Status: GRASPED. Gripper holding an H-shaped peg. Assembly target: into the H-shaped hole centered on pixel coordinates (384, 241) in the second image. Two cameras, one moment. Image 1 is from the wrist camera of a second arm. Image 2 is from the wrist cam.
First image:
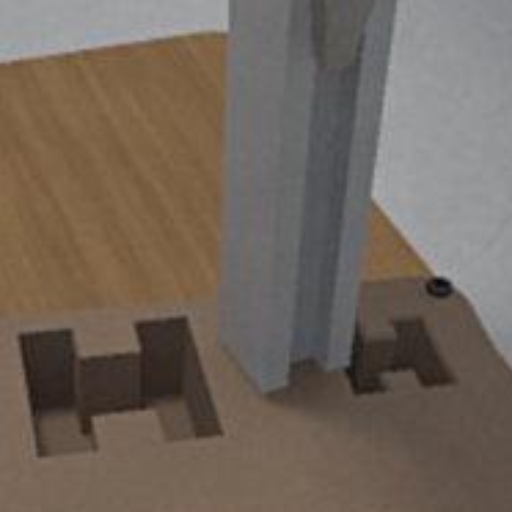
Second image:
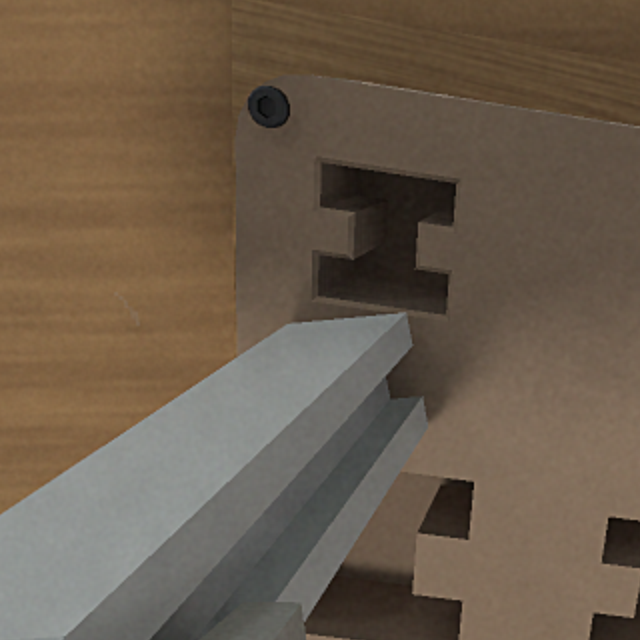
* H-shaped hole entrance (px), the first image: (388, 352)
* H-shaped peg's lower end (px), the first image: (282, 354)
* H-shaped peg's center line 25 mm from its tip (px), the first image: (289, 259)
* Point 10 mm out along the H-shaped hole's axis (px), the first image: (396, 317)
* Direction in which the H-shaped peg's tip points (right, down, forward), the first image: [-0.01, 0.71, 0.70]
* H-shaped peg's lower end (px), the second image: (361, 374)
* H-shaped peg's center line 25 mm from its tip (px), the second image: (312, 424)
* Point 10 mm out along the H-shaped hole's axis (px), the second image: (368, 250)
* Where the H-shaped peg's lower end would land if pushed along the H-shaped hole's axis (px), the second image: (362, 373)
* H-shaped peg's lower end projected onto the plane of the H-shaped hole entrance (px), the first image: (281, 355)
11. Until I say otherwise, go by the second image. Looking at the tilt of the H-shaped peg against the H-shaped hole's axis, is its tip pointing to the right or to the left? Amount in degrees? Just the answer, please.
Right, 1.3 degrees
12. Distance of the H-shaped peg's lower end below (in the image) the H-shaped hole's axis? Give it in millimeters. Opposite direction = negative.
22
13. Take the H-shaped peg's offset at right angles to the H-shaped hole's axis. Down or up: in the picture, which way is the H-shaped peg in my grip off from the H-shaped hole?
down
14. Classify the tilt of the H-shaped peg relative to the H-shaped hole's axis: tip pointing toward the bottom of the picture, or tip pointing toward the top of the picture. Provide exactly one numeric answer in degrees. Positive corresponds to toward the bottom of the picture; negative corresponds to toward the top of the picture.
-1.4
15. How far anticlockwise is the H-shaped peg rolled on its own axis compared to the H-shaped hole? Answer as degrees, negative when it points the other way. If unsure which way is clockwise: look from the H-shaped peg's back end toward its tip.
14.2
